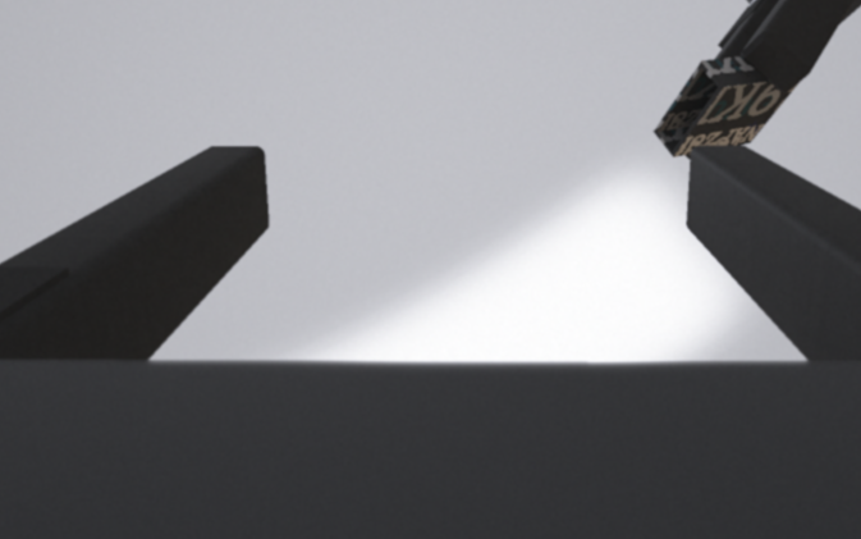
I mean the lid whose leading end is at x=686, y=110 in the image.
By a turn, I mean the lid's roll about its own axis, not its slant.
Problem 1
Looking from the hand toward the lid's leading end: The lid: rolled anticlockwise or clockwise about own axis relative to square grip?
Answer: clockwise
